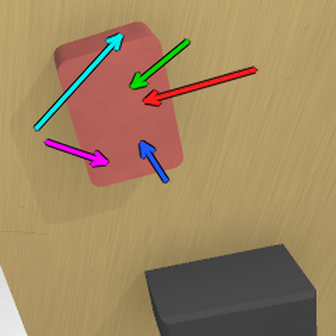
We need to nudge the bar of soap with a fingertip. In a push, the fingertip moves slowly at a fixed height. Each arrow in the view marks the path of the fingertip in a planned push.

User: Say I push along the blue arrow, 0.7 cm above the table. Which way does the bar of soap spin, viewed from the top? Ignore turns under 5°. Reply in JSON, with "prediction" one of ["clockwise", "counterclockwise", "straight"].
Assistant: {"prediction": "straight"}
